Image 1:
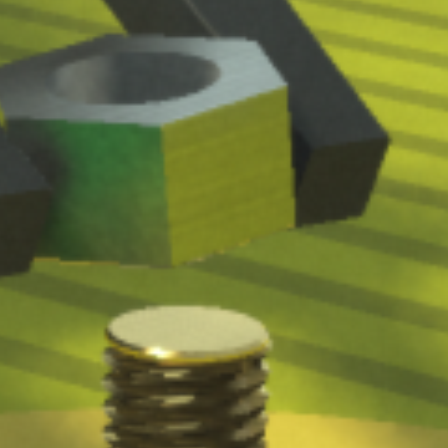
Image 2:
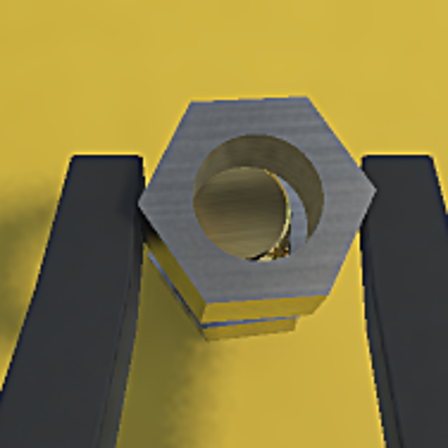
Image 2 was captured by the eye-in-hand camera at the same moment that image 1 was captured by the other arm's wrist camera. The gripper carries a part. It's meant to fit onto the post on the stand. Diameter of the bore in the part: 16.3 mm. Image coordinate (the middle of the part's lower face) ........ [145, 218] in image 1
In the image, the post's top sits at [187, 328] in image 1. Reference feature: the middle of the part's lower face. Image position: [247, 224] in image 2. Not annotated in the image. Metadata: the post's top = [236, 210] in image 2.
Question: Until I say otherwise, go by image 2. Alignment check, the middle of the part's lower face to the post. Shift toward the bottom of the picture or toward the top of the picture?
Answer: Up
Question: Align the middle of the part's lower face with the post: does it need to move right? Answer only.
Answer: No
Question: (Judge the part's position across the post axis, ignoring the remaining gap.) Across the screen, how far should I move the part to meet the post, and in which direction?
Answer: 1.7 mm to the left
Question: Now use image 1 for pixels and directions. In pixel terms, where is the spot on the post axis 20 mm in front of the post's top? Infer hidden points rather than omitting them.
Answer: [190, 119]
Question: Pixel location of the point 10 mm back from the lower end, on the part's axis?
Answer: [136, 115]
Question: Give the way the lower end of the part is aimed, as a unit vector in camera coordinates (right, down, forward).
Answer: [0.04, 0.90, 0.43]
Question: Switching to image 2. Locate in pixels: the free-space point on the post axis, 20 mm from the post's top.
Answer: [233, 169]
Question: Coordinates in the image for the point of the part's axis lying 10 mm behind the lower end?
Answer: [255, 204]
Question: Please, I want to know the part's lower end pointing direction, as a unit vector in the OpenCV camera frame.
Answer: [-0.11, 0.27, 0.96]
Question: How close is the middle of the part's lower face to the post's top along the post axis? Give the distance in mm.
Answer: 9.8 mm
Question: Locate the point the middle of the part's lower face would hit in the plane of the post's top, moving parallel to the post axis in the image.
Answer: [248, 242]
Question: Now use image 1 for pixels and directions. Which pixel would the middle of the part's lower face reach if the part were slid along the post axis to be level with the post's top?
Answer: [144, 318]
